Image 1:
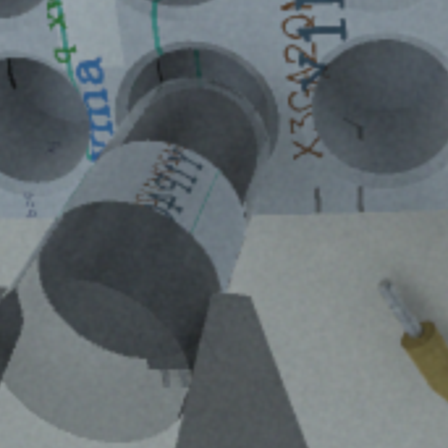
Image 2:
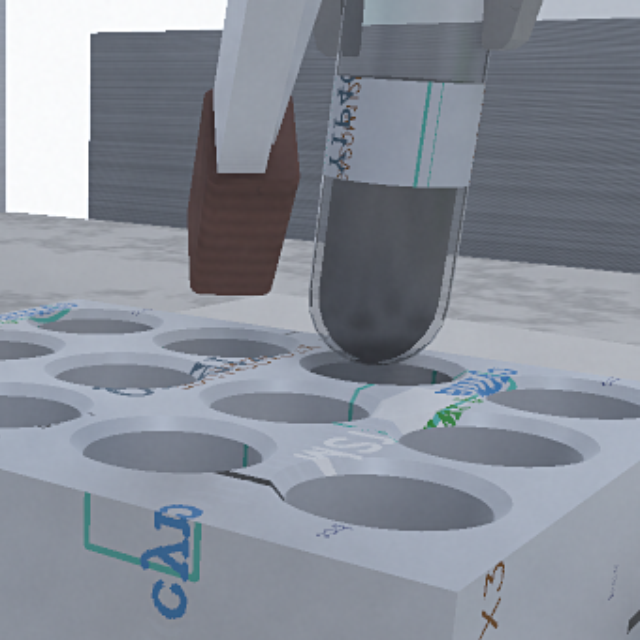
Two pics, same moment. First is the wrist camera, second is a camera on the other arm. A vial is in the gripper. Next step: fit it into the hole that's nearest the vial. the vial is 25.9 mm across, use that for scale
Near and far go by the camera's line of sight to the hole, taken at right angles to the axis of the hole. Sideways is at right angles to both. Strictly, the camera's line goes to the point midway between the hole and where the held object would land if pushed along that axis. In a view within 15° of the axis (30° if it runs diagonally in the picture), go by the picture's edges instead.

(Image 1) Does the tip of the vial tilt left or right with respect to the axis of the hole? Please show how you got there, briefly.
Tip at (210, 120)
50 mm back along its center line: (131, 275)
If it were straight, that would be at (152, 275)
The difference has a component of 19.3 px left
At about 7.36 px/mm, that's 19.3 / 7.36 = 2.6 mm
Its tail end leans asin(2.6 / 50) = 3° that way, so its tip points right
So: Right

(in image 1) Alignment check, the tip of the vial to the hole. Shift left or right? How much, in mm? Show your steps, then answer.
Tip at (210, 120), hole at (195, 120)
Gap along the axis ≈ 0.3 mm
Pushed straight in, it lands at (210, 120)
Its miss has a component of 13.6 px right
Scale that way ≈ 5.46 px/mm
Offset = 13.6 / 5.46 = 2.5 mm
So: 2.5 mm left

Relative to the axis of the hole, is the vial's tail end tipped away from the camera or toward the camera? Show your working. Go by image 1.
Tip at (210, 120)
50 mm back along its center line: (131, 275)
If it were straight, that would be at (152, 275)
The difference has a component of 8.0 px away from the camera
At about 5.83 px/mm, that's 8.0 / 5.83 = 1.4 mm
Its tail end leans asin(1.4 / 50) = 2° that way, so its tip points toward the camera
So: Away

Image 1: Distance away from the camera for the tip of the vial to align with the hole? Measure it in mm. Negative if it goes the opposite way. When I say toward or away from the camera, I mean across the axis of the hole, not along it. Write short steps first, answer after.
Image 1: tip at (210, 120), hole at (195, 120)
Image 2: tip at (368, 362), hole at (381, 366)
Let g be the gap along the axis, d the offset away from image 1's camera, and s the offset to the right in image 1
s ≈ 2.5 mm
In image 1 it looks -0.9 mm out along the axis: 0.45 g + 0.89 d - 0.01 s = -0.9
In image 2 it looks 0.6 mm out along the axis: 0.98 g + 0.13 d + 0.16 s = 0.6
Solving: g = 0.4 mm, d = -1.2 mm
So: 1.2

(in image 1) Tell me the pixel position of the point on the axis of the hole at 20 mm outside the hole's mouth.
(174, 171)

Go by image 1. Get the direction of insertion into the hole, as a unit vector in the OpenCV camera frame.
[0.06, -0.41, 0.91]

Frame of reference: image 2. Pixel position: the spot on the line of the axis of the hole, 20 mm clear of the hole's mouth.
(391, 260)

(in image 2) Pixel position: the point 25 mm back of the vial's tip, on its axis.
(387, 231)

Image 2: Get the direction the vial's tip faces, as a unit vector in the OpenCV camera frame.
[-0.05, 0.95, 0.32]

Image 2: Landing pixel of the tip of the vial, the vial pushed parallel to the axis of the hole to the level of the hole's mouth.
(368, 364)
